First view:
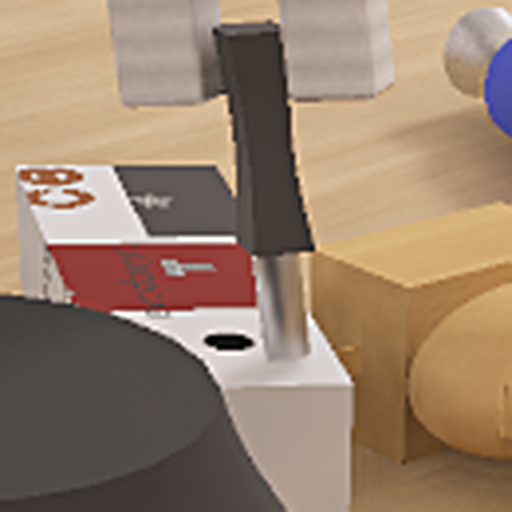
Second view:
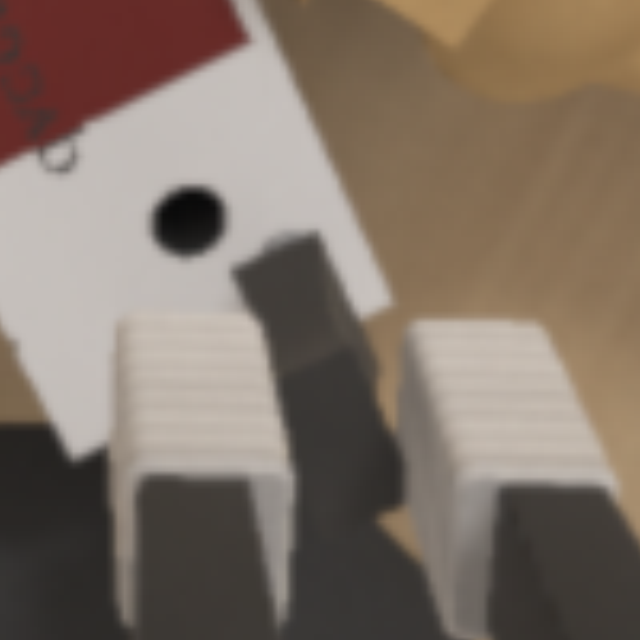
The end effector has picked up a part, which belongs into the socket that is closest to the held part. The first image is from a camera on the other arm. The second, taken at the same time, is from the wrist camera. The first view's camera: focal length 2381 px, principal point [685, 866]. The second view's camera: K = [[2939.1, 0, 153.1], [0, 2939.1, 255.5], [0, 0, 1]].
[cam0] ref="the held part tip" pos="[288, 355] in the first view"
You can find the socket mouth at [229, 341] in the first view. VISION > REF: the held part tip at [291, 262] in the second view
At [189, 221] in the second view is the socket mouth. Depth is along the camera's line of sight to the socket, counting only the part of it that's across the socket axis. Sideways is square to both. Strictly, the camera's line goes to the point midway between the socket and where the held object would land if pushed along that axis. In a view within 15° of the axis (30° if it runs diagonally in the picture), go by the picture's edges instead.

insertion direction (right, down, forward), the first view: [-0.10, 0.84, 0.53]
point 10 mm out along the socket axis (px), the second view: [221, 286]
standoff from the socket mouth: 0.6 mm
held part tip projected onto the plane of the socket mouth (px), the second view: [289, 258]
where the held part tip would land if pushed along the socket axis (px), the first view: [288, 360]

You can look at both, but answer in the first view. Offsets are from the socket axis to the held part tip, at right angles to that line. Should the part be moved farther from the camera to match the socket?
Yes

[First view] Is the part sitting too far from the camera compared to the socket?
No

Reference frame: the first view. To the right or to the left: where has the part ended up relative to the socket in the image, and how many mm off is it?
To the right, 5.9 mm

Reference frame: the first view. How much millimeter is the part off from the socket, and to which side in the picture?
5.9 mm to the right

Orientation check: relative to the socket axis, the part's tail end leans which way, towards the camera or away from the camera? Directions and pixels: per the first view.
away

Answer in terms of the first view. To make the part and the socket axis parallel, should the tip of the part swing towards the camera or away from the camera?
away

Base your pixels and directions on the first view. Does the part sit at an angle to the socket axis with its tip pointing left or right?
right

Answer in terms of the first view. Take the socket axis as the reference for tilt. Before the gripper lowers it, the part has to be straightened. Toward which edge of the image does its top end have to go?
Right
